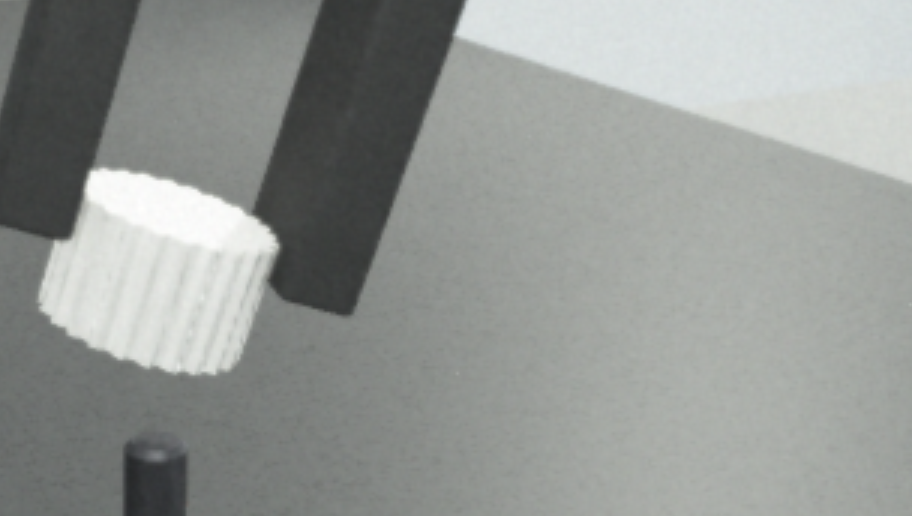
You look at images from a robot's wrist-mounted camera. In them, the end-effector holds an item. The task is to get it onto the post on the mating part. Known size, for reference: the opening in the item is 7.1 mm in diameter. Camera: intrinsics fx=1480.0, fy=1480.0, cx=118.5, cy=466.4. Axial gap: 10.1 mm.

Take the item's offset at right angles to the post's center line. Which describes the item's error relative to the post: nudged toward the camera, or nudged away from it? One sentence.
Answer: It's nudged away from the camera.
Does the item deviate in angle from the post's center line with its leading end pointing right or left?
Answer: Left
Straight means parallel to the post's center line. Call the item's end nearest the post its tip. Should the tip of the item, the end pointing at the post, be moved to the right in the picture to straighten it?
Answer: Yes
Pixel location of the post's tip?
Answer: (155, 440)
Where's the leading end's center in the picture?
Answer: (138, 327)
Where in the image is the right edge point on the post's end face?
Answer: (180, 440)
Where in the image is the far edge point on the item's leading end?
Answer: (139, 297)
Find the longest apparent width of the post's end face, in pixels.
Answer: 50 px
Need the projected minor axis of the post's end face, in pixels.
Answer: 20 px
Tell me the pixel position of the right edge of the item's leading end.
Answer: (230, 354)
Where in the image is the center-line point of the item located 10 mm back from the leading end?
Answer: (167, 240)
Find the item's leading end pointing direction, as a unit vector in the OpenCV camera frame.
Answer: [-0.29, 0.87, 0.41]
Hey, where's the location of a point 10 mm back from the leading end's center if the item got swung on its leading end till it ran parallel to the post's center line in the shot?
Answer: (139, 236)
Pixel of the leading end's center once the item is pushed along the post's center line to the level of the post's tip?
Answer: (138, 414)
